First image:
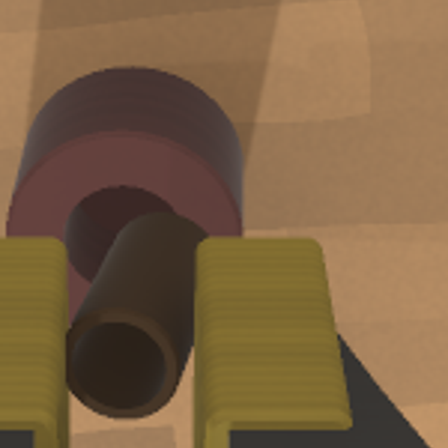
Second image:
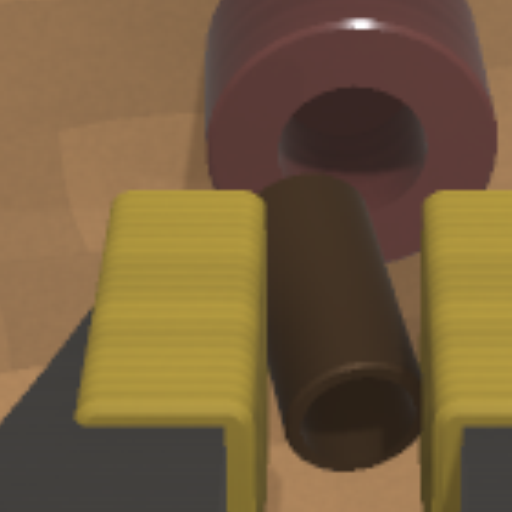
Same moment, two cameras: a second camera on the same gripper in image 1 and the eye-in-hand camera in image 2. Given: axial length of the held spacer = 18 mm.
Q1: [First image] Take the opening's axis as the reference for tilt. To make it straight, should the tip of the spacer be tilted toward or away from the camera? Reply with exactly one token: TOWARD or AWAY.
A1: TOWARD

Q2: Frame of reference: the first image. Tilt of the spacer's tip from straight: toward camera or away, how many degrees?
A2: Away, 5°

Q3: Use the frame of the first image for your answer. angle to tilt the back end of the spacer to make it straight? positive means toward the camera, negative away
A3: -5°

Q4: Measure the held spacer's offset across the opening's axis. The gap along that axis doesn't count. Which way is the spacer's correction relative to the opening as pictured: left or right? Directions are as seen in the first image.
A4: Left

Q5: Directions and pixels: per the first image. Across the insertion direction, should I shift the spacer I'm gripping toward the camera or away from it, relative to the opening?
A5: I should shift it away from the camera.

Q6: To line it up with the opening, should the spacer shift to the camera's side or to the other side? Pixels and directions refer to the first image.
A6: the other side

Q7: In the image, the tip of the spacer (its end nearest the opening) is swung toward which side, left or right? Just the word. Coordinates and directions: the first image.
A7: right

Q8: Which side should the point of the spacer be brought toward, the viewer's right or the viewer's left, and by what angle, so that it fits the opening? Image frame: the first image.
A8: The viewer's left, 9°

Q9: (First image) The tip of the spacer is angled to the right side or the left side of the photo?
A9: It is angled to the right side.
